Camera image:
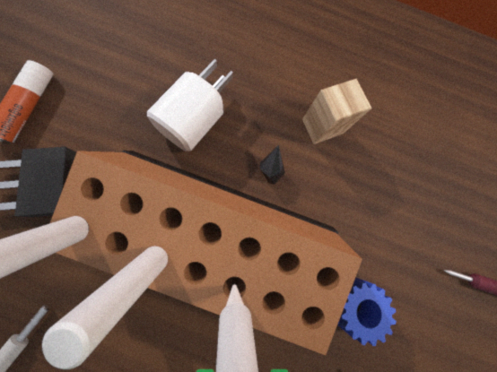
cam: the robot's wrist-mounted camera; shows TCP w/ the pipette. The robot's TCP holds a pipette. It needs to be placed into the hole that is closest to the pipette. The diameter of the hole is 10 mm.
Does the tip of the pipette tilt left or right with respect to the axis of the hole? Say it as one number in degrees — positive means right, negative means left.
-6
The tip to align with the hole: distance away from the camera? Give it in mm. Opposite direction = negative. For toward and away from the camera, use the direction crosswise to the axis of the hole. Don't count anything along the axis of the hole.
0.6
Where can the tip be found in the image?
(234, 286)
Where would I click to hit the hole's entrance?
(234, 288)
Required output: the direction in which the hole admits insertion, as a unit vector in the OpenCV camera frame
[0.00, 0.00, 1.00]
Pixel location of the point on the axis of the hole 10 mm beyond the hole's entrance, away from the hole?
(232, 300)
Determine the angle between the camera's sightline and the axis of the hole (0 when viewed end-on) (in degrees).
26°
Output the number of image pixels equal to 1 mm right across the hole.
2.3
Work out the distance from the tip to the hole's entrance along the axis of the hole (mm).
0.2 mm
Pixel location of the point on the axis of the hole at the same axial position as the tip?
(234, 288)
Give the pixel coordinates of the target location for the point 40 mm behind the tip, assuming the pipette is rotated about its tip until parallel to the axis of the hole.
(221, 353)
